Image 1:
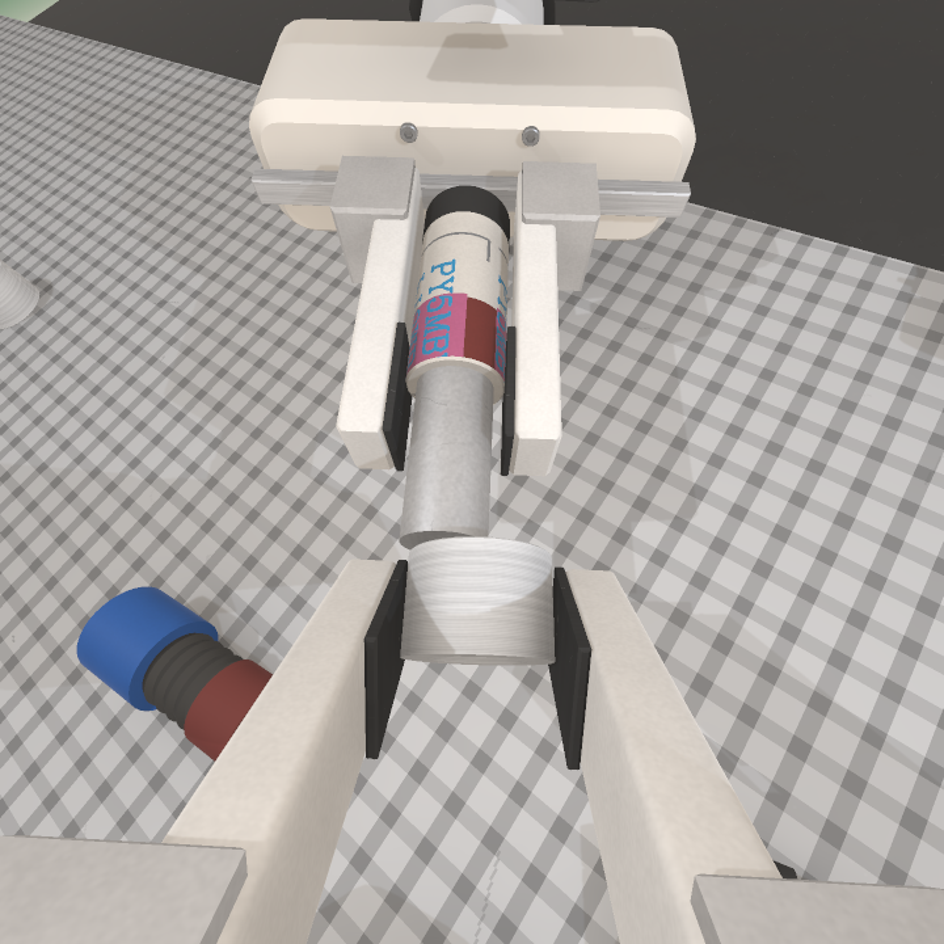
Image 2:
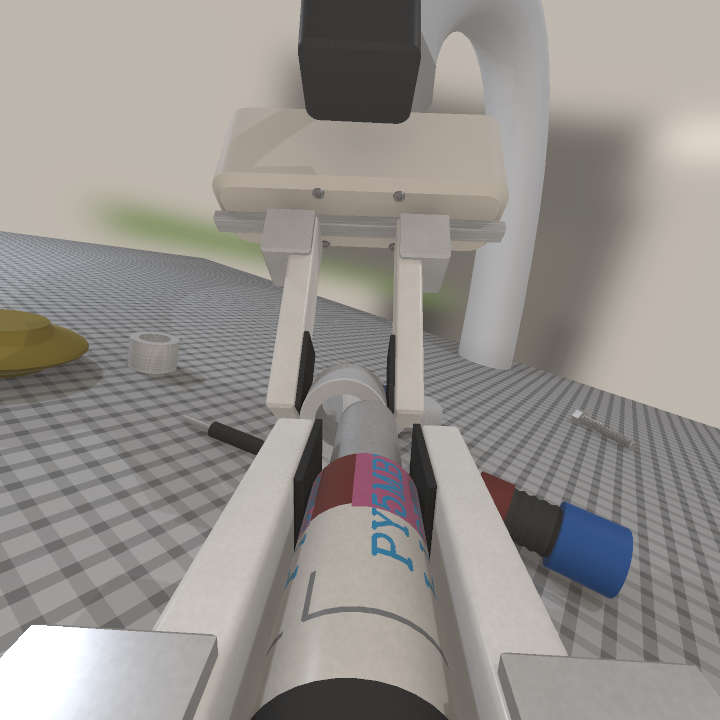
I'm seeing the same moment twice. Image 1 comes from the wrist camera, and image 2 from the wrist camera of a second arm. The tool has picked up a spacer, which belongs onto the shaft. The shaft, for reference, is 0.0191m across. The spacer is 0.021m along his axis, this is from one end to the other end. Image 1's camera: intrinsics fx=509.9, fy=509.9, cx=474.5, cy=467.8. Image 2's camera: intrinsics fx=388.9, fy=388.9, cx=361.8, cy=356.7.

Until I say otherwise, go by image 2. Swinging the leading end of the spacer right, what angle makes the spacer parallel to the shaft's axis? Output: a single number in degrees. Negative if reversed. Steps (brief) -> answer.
Leading end at (344, 422)
20 mm back along its center line: (347, 401)
If it were straight, that would be at (348, 400)
The difference has a component of 0.8 px left
At about 2.6 px/mm, that's 0.8 / 2.6 = 0.3 mm
Its tail end leans asin(0.3 / 20) = 1° that way, so its leading end points right
Answer: -1

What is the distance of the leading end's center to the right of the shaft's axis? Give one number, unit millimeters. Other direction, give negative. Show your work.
Leading end at (344, 422), shaft at (367, 427)
Gap along the axis ≈ 2.3 mm
Pushed straight on, it lands at (343, 425)
Its miss has a component of 24.2 px left
Scale that way ≈ 3.04 px/mm
Offset = 24.2 / 3.04 = 8.0 mm
Answer: -8.0
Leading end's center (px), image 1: (480, 556)
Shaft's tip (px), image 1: (443, 544)
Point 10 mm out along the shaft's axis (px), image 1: (440, 591)
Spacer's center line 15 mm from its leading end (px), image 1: (478, 630)
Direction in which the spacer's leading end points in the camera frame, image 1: [0.03, -0.91, 0.41]
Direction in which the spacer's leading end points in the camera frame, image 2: [-0.01, 0.24, -0.97]
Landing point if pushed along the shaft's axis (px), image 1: (480, 545)
